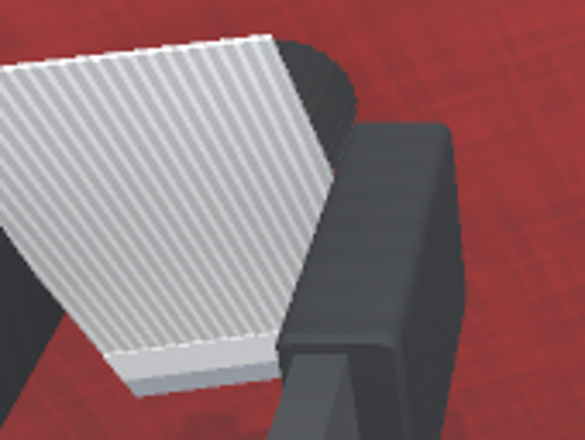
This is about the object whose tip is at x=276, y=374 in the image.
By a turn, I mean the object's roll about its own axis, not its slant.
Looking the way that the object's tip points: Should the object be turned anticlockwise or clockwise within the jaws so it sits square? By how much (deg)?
6° clockwise
